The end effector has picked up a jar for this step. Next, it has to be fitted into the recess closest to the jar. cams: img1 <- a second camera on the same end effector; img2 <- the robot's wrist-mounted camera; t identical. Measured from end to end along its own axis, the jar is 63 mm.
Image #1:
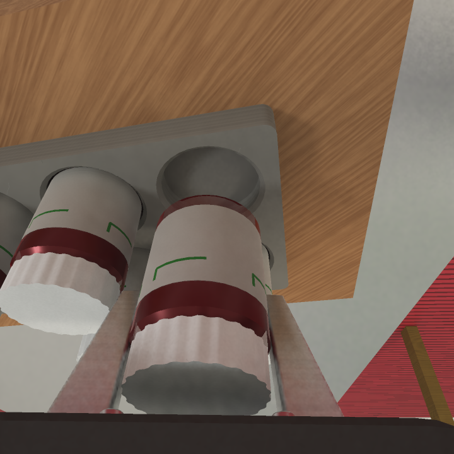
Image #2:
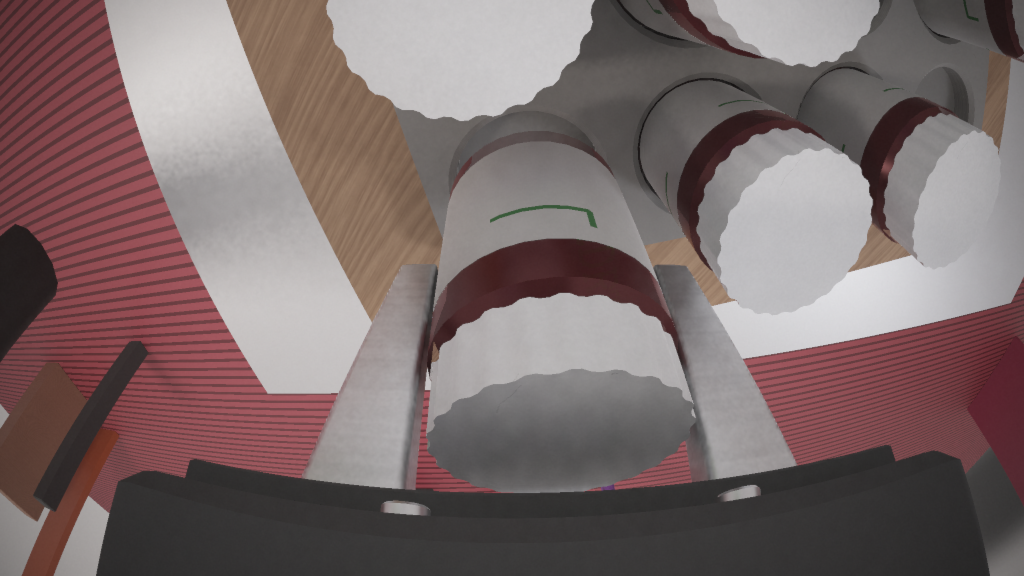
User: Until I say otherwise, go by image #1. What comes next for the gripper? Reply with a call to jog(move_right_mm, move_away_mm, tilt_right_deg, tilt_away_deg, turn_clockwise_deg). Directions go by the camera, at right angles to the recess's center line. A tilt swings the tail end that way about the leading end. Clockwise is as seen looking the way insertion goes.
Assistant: jog(0.1, -3.4, 1, 7, 0)
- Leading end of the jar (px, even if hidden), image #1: (208,233)
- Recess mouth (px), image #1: (210,191)
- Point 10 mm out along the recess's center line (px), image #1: (210,207)
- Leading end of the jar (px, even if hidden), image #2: (534,205)
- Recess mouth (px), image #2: (529,184)
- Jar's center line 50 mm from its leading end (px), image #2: (555,374)
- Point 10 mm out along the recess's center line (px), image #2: (531,199)
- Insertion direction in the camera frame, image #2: [-0.01, -0.59, 0.81]
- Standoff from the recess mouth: 21 mm
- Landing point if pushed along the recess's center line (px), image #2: (530,173)
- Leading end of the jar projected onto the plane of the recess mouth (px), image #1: (210,197)

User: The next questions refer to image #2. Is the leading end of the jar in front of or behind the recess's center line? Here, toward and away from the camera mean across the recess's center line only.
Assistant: In front

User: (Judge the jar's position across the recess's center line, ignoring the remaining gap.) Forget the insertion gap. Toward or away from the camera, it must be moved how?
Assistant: Away from the camera
